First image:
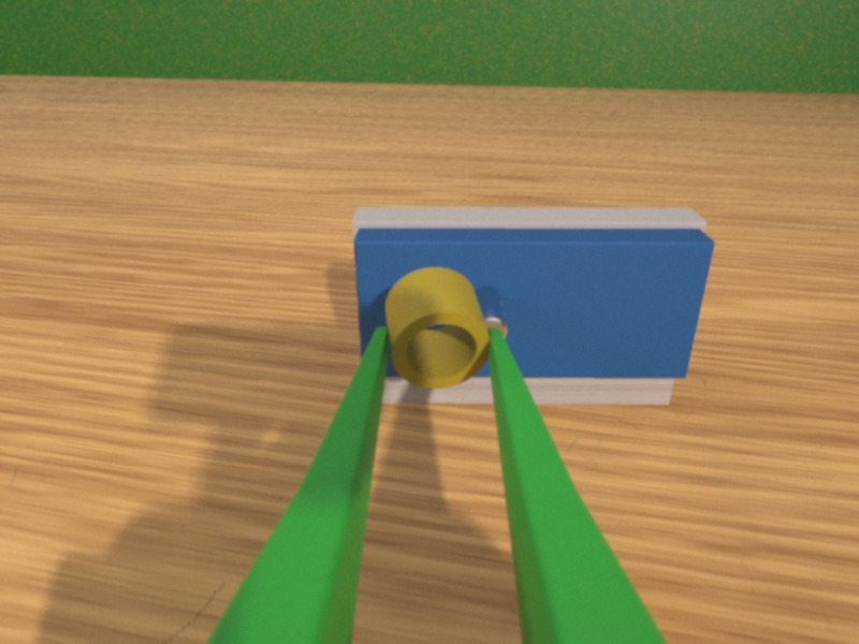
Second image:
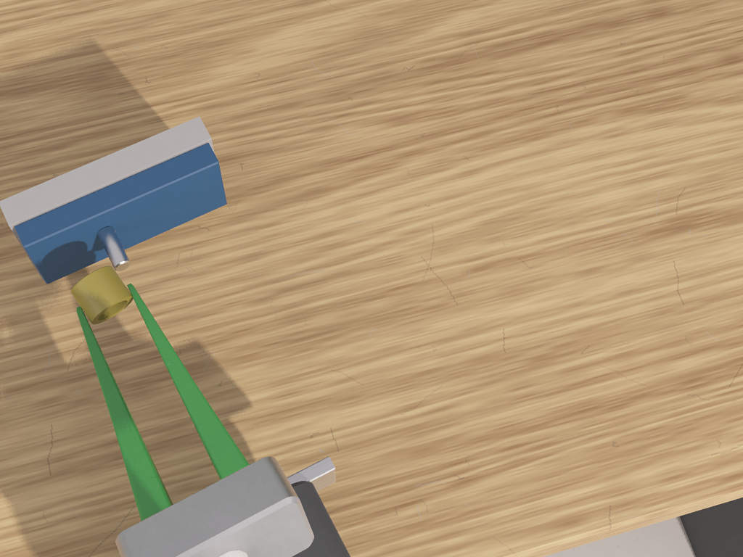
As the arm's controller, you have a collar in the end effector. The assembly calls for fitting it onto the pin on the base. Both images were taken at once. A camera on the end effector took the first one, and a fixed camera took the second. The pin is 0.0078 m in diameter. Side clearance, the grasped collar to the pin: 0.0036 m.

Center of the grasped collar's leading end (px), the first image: (430, 304)
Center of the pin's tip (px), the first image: (491, 332)
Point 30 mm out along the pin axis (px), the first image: (502, 402)
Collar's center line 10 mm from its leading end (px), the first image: (436, 331)
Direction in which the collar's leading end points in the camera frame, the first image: [-0.13, -0.61, 0.78]
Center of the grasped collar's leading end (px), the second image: (91, 279)
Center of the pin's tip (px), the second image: (122, 266)
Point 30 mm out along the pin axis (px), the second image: (149, 321)
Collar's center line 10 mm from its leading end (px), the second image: (104, 297)
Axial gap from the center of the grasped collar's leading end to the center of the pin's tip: 4.1 mm
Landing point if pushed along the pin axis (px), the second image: (88, 272)
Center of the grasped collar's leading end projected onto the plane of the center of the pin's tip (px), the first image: (431, 297)
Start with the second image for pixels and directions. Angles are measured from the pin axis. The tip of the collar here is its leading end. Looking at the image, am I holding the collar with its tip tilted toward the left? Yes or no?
Yes
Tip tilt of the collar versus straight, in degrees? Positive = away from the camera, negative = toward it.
-11°
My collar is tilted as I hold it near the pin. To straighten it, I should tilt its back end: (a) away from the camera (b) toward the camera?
b
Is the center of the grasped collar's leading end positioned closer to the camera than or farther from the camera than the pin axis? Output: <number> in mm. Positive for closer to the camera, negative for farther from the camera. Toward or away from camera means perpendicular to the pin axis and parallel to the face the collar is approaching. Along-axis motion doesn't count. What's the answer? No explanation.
9.4
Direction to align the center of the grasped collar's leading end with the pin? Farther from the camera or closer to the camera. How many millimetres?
9.4 mm farther
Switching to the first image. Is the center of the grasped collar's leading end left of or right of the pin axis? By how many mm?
13.8 mm left
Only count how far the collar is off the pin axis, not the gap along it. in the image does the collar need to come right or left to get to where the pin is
right
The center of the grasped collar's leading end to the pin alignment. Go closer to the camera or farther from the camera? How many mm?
10.6 mm farther
